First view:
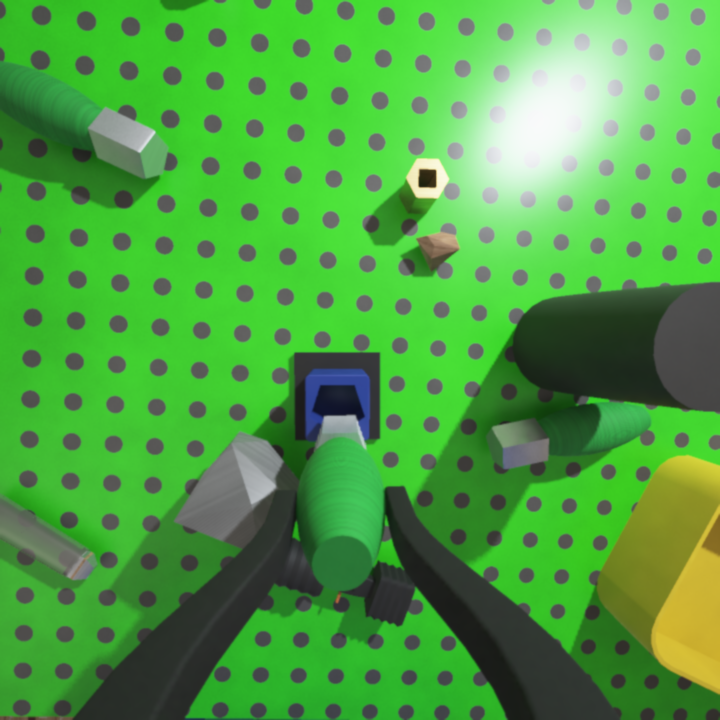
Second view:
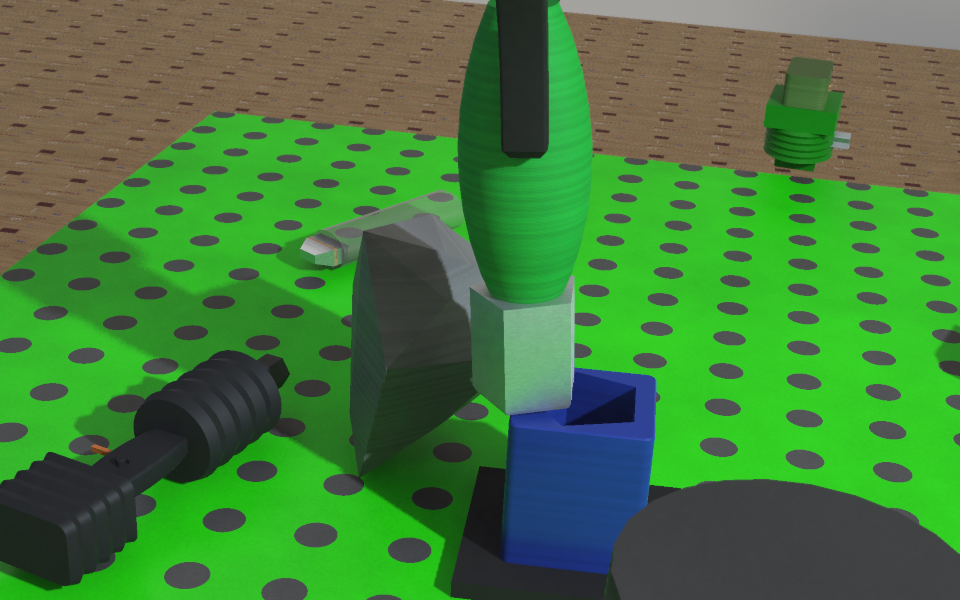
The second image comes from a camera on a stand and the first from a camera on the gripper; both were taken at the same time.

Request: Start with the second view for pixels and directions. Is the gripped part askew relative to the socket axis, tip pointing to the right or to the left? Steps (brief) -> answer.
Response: Tip at [527, 391]
50 mm back along its center line: [525, 186]
If it were straight, that would be at [542, 187]
The difference has a component of 17.1 px to the left
At about 4.64 px/mm, that's 17.1 / 4.64 = 3.7 mm
Its back end leans asin(3.7 / 50) = 4° that way, so its tip points to the right
Answer: Right

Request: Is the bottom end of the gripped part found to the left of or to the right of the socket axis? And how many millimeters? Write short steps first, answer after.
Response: Tip at [527, 391], socket at [585, 399]
Gap along the axis ≈ 1.0 mm
Pushed straight in, it lands at [527, 395]
Its miss has a component of 57.9 px to the left
Scale that way ≈ 4.34 px/mm
Offset = 57.9 / 4.34 = 13.3 mm
Answer: Left, 13.3 mm
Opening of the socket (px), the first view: [337, 408]
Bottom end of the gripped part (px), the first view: [340, 435]
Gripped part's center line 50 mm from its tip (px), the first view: [340, 484]
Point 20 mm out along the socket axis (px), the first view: [337, 417]
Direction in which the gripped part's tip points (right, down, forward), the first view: [-0.06, -0.13, 0.99]
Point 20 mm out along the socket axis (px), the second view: [592, 320]
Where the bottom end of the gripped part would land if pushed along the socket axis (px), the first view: [340, 435]

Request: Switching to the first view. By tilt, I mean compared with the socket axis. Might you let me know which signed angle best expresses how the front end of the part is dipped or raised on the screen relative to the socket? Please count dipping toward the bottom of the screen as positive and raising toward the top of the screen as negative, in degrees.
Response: -4°
